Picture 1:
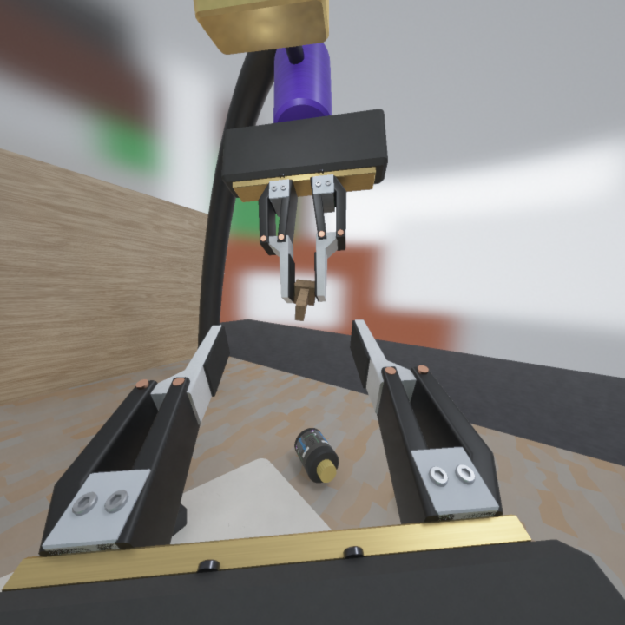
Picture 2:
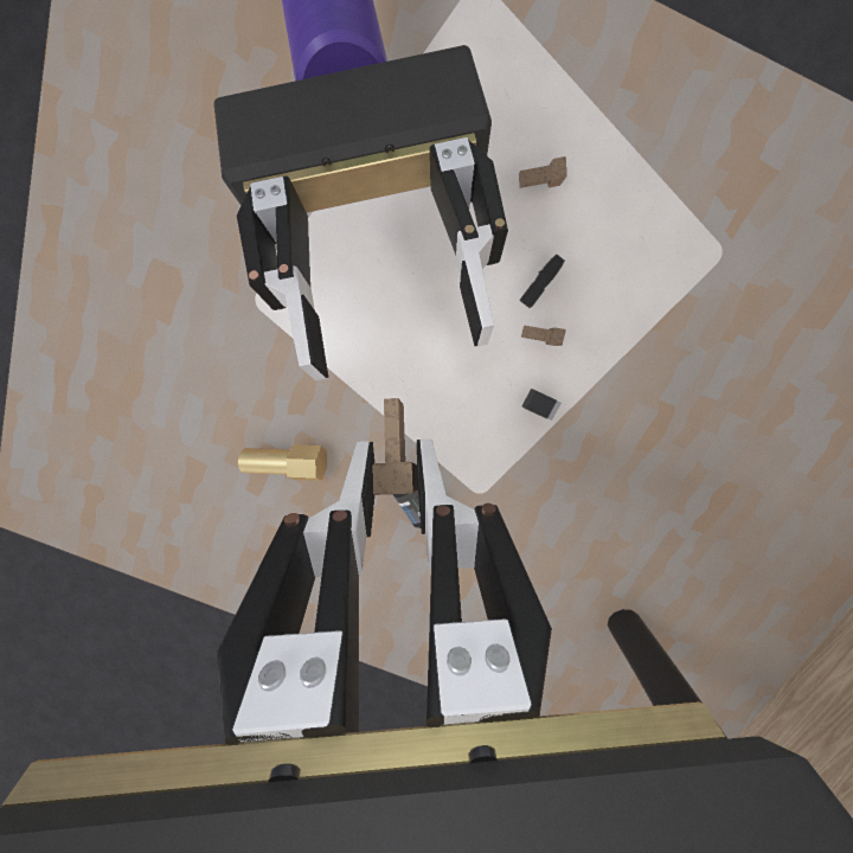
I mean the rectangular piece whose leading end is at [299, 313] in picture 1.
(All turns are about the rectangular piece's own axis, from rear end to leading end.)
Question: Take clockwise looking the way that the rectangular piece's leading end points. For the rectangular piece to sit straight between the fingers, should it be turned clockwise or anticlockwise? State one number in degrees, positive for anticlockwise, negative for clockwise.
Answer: -10

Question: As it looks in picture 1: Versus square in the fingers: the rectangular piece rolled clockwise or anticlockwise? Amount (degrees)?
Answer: 10° clockwise

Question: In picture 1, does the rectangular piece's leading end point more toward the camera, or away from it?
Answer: Toward

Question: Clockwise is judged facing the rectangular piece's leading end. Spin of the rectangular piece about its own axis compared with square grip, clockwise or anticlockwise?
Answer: Clockwise

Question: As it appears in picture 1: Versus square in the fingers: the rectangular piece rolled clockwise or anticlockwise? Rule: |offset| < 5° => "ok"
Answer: Clockwise
